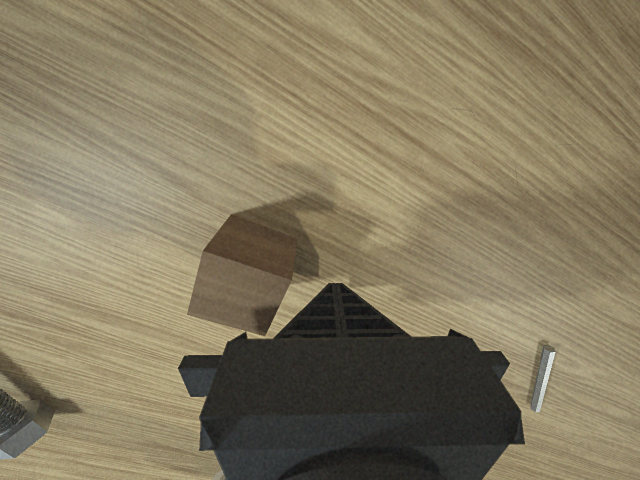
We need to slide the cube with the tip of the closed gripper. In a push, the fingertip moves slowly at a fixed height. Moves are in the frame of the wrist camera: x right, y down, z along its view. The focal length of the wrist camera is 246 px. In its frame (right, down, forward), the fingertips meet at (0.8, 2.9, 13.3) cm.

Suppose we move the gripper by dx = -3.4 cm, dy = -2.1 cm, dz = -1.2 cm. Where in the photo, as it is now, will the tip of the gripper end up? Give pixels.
(268, 255)

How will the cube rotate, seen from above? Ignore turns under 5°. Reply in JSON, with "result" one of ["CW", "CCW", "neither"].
{"result": "CCW"}

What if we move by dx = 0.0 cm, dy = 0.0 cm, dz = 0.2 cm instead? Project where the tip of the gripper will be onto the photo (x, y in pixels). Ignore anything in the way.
(334, 292)
